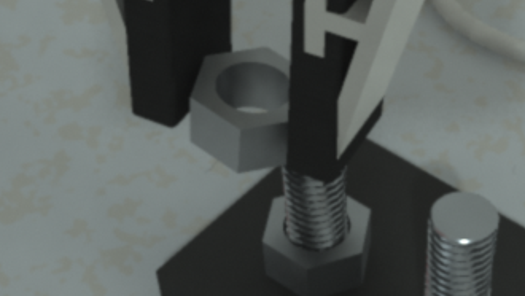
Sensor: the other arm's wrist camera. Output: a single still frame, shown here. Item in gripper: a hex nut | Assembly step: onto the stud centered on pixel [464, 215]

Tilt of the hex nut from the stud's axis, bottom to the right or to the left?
Left

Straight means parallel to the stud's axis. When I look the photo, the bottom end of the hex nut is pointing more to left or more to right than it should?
left

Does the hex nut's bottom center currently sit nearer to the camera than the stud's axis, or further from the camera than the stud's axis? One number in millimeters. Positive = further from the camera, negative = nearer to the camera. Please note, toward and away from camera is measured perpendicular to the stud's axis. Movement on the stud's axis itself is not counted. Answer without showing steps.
15.5

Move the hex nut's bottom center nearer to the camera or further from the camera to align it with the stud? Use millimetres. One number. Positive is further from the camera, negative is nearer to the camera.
-15.5
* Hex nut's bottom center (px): (251, 132)
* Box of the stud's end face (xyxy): [429, 190, 498, 241]
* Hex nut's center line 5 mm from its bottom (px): (252, 105)
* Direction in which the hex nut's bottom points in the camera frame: [-0.11, 0.62, 0.78]
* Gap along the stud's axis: 1.3 mm
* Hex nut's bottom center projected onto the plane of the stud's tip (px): (251, 138)
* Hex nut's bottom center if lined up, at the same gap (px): (464, 209)
